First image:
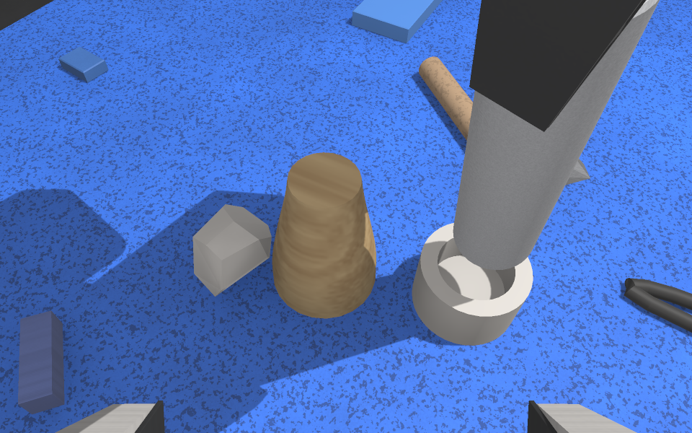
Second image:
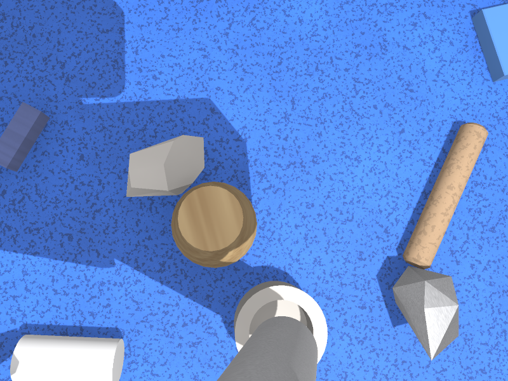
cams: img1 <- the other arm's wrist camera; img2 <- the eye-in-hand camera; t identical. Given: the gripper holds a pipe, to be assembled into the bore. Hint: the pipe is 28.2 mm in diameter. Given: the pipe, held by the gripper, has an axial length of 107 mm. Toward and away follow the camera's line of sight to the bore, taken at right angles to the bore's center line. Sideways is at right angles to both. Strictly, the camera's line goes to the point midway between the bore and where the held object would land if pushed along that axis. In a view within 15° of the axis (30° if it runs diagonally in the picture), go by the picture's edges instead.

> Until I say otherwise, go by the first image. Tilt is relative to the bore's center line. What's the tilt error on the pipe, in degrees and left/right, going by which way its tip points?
3° right
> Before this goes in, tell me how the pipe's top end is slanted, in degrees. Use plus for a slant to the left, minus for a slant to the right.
+3°
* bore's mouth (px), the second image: [281, 332]
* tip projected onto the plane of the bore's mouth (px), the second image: [275, 336]
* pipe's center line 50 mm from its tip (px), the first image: [519, 152]
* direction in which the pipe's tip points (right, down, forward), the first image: [0.11, 0.46, 0.88]
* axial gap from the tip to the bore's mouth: 26.7 mm
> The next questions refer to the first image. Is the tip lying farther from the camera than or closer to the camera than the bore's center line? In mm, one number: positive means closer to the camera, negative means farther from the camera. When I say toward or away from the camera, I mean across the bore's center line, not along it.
3.1
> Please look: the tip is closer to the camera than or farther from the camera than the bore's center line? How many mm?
closer, 3.1 mm
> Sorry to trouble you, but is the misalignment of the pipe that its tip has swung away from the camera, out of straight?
Yes
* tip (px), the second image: [283, 351]
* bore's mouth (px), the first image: [476, 265]
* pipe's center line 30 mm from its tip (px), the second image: [274, 374]
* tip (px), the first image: [493, 232]
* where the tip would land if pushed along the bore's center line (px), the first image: [476, 272]
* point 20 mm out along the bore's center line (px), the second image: [287, 342]
